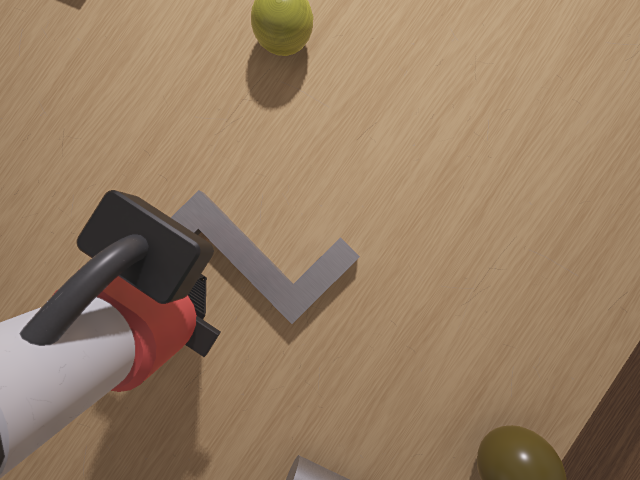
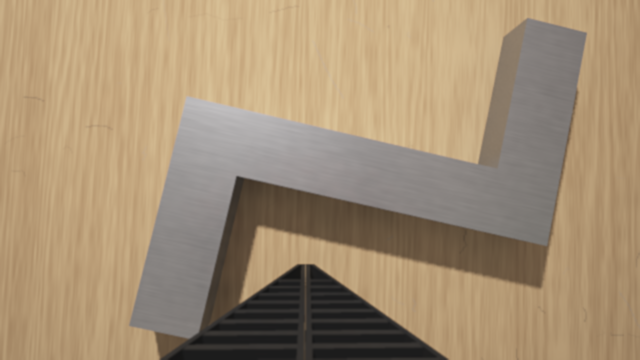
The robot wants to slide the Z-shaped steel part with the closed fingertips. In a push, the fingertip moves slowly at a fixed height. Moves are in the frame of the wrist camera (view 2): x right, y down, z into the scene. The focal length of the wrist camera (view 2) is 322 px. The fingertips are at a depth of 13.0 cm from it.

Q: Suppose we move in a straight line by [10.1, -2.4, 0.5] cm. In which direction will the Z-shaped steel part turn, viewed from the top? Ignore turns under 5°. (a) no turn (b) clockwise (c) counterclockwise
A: c
